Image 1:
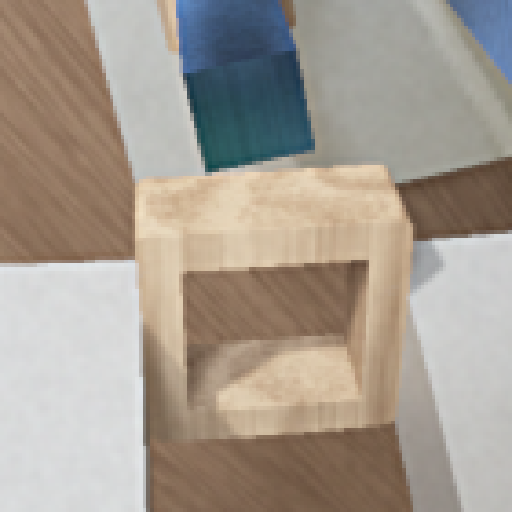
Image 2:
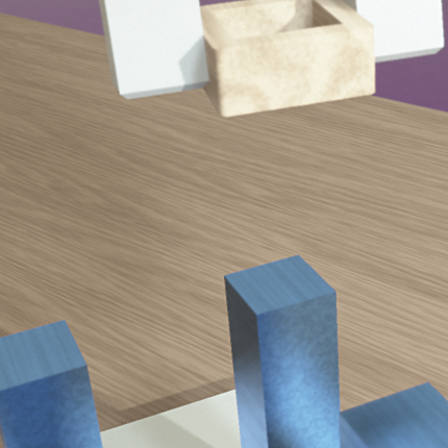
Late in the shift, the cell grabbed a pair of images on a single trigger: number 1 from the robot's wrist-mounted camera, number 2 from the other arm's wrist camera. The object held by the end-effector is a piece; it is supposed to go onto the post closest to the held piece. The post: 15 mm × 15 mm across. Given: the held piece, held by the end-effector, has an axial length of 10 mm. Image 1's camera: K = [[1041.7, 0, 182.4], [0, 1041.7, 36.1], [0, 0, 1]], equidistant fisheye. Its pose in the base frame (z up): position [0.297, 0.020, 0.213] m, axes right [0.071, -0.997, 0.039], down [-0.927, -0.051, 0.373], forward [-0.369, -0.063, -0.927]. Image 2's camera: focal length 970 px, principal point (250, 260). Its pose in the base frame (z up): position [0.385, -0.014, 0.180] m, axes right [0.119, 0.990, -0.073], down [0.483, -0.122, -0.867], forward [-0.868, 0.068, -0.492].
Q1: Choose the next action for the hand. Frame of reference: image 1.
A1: Roll the piece 10° anticlockwise, as seen from its back end. Move the piece 2.1 mm to the right and 0.7 mm away from the viewer. Then guide it straight on.
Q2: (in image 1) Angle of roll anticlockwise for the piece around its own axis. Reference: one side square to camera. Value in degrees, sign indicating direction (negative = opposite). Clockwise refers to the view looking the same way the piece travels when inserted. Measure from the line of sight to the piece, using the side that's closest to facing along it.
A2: -8
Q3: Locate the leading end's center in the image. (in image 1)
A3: (263, 275)
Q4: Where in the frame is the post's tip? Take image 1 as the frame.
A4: (250, 113)
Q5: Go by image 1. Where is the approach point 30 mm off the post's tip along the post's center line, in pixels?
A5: (278, 239)
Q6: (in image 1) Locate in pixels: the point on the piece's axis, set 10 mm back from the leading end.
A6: (275, 338)
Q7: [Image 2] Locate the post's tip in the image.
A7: (278, 283)
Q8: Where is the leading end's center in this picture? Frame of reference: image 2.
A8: (279, 81)
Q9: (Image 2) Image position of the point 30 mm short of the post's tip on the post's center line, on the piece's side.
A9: (267, 124)
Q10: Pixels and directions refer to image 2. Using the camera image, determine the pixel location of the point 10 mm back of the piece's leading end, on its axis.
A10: (275, 19)
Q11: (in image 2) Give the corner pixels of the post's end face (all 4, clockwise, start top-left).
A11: (223, 275), (298, 254), (336, 291), (256, 314)
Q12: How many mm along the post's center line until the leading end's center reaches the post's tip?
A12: 36.9 mm
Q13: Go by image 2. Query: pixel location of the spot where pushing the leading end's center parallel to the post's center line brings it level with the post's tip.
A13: (291, 281)
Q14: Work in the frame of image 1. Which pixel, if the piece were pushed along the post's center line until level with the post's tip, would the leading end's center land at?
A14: (233, 111)
